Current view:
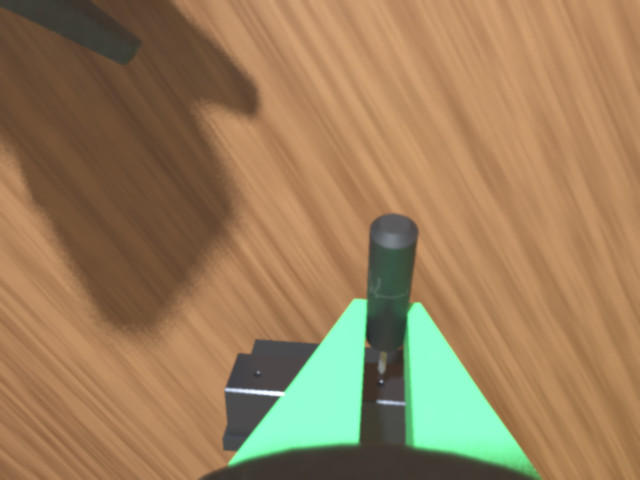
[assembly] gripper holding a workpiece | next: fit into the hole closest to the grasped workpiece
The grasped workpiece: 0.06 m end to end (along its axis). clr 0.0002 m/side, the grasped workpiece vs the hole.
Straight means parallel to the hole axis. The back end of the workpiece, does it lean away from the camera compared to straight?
No

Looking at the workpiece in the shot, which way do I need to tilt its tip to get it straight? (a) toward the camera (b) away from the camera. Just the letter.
a

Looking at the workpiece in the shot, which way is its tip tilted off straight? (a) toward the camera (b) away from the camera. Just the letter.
b

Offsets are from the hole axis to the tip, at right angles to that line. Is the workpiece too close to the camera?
Yes.

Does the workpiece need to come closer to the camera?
No.
